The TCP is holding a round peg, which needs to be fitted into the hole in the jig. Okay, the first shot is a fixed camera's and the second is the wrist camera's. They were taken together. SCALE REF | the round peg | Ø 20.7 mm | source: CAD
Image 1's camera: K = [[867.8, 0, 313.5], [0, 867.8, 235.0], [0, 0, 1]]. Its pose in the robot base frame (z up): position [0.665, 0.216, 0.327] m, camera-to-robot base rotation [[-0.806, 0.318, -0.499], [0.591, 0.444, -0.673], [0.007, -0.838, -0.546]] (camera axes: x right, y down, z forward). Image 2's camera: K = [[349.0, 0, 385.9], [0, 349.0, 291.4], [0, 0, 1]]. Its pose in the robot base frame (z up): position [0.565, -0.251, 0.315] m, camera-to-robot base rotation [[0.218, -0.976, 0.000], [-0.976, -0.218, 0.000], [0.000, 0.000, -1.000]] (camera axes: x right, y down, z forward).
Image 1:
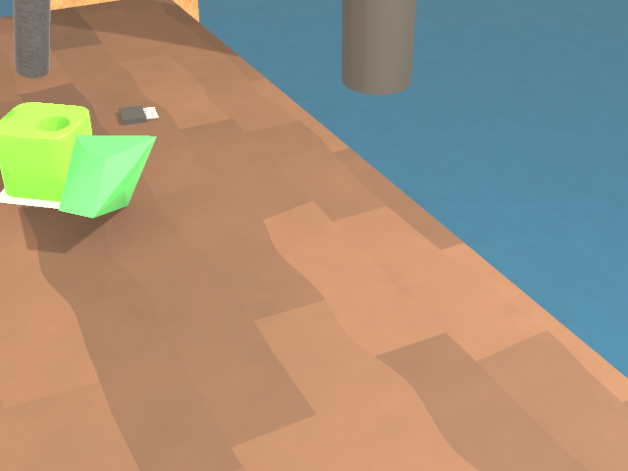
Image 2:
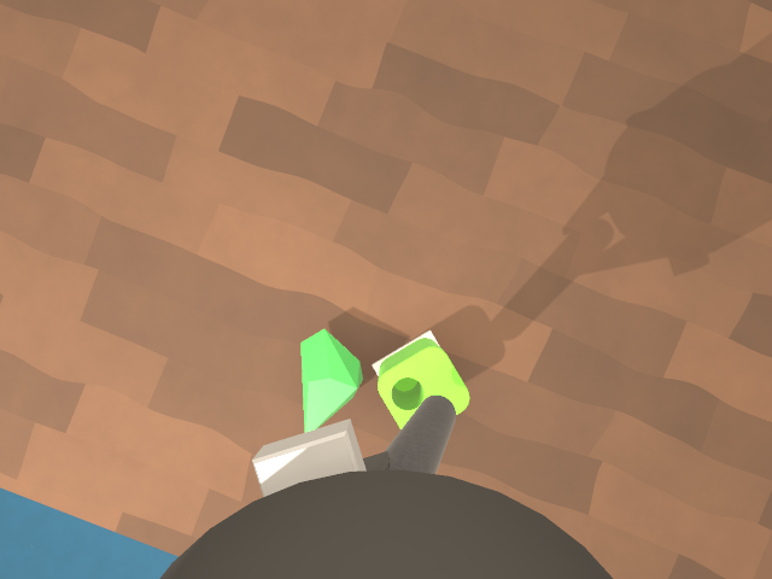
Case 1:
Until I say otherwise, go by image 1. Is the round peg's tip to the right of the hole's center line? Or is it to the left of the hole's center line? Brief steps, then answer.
Tip at [32, 67], hole at [52, 123]
Gap along the axis ≈ 32.7 mm
Pushed straight in, it lands at [41, 116]
Its miss has a component of 10.3 px to the left
Scale that way ≈ 1.64 px/mm
Offset = 10.3 / 1.64 = 6.3 mm
Answer: Left

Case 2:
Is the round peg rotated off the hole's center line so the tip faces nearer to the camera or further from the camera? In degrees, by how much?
16 degrees further

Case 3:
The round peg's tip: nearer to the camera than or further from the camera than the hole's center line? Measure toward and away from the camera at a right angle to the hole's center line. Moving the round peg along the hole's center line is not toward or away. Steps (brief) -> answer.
Image 1: tip at [32, 67], hole at [52, 123]
Image 2: tip at [437, 413], hole at [407, 393]
Let g be the gap along the axis, d the offset away from image 1's camera, and s the offset to the right in image 1
s ≈ -6.2 mm
In image 1 it looks 35.3 mm out along the axis: 0.91 g + 0.42 d = 35.3
In image 2 it looks 14.1 mm across the axis (right is positive): 0.74 d - 0.67 s = 14.1
Solving: g = 32.6 mm, d = 13.4 mm
Answer: Further

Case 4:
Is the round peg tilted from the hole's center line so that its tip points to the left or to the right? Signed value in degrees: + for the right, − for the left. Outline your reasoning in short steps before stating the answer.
Tip at [32, 67]
30 mm back along its center line: [32, 26]
If it were straight, that would be at [23, 20]
The difference has a component of 7.1 px to the right
At about 1.75 px/mm, that's 7.1 / 1.75 = 4.1 mm
Its tail end leans asin(4.1 / 30) = 8° that way, so its tip points to the left
Answer: -8

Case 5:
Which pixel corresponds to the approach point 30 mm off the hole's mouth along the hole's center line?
[45, 78]

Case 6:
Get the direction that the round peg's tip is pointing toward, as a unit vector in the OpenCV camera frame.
[-0.22, 0.67, 0.70]

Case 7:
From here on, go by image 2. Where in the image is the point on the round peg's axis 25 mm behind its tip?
[429, 429]

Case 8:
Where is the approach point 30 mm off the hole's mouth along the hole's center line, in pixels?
[411, 409]

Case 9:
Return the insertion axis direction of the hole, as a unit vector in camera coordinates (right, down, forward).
[0.00, 0.00, 1.00]

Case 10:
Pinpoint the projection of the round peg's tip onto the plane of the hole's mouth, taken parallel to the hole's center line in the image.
[430, 396]

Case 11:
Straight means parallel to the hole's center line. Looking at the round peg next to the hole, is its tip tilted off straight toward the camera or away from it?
Its tip is tilted off away from the camera.

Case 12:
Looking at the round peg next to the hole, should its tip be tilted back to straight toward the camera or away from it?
Its tip should be tilted back toward the camera.

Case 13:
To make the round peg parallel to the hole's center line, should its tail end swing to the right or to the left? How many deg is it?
17 degrees right

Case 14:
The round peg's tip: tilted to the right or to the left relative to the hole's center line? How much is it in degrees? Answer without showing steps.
17 degrees right
